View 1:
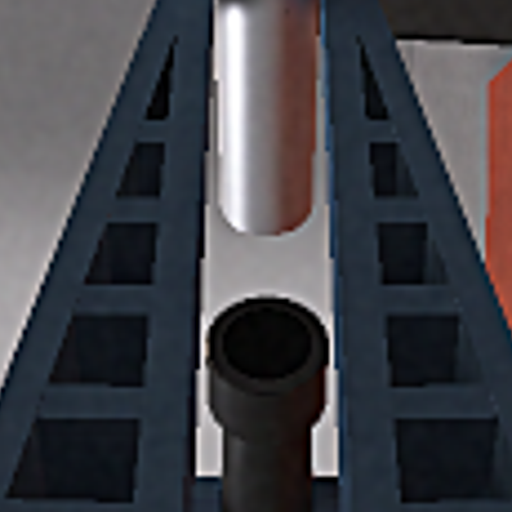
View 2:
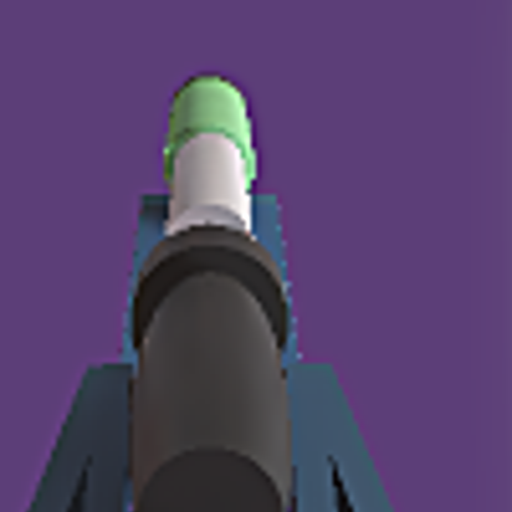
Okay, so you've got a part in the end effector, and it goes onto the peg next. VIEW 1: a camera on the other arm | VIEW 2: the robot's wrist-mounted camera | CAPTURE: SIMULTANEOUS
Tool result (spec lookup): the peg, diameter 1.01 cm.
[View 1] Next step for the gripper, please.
It's lined up and straight, so guide it straight on.
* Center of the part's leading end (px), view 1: (267, 343)
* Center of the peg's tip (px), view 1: (267, 201)
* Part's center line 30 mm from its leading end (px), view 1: (267, 472)
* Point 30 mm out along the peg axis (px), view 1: (267, 360)
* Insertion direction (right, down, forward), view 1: [0.00, -0.78, -0.63]
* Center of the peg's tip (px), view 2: (209, 247)
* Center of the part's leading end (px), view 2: (209, 297)
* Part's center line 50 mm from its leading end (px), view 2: (210, 441)
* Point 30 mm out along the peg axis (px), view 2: (209, 305)
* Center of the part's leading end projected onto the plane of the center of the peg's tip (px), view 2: (209, 247)
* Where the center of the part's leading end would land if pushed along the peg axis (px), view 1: (267, 201)
